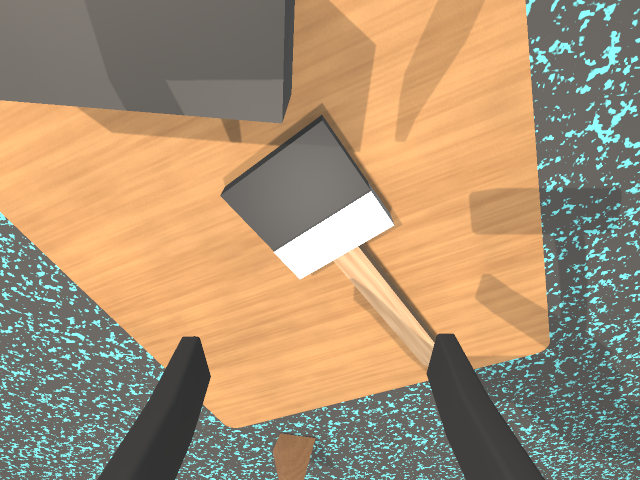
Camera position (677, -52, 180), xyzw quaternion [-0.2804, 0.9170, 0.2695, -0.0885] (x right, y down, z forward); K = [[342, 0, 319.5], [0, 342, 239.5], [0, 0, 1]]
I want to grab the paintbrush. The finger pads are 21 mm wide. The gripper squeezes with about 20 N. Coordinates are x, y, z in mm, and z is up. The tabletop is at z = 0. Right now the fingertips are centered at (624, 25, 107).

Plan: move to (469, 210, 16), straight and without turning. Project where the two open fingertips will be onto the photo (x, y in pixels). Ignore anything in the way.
(304, 444) and (383, 443)

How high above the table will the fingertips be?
16 mm

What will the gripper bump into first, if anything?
Nothing

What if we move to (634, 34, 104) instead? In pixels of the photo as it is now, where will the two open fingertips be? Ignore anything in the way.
(169, 355) and (389, 352)

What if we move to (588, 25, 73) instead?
(302, 324) and (468, 322)
